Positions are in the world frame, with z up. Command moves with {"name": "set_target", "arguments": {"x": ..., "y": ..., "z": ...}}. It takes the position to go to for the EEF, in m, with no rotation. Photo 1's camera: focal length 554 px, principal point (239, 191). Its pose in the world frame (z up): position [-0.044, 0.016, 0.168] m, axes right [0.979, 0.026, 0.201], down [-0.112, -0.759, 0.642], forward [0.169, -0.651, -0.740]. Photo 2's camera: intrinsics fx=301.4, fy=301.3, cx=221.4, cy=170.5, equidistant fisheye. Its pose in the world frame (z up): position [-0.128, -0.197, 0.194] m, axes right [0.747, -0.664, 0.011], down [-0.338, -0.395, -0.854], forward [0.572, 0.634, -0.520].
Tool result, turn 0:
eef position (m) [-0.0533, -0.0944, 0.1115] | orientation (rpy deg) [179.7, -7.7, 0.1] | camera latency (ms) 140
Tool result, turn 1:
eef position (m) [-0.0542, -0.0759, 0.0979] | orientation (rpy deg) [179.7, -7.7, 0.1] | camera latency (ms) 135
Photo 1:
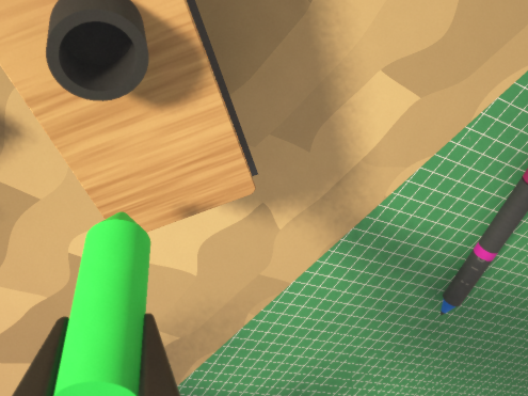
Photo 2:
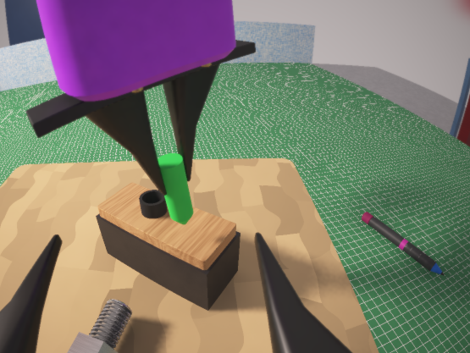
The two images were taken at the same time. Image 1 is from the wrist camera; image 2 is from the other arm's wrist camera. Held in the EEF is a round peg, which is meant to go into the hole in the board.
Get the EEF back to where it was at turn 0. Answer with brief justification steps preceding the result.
Now at [-0.0542, -0.0759, 0.0979]
Move by [0.0009, -0.0185, 0.0136]
x: -0.0542 + 0.0009 = -0.0533
y: -0.0759 - 0.0185 = -0.0944
z: 0.0979 + 0.0136 = 0.1115
Answer: {"name": "set_target", "arguments": {"x": -0.0533, "y": -0.0944, "z": 0.1115}}
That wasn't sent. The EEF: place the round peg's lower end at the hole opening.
{"name": "set_target", "arguments": {"x": -0.0542, "y": -0.0356, "z": 0.0954}}
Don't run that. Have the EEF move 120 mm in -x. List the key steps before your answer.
Now at [-0.0542, -0.0759, 0.0979]
Move by [-0.1200, 0.0000, 0.0000]
x: -0.0542 - 0.1200 = -0.1742
y: -0.0759 + 0.0000 = -0.0759
z: 0.0979 + 0.0000 = 0.0979
Answer: {"name": "set_target", "arguments": {"x": -0.1742, "y": -0.0759, "z": 0.0979}}
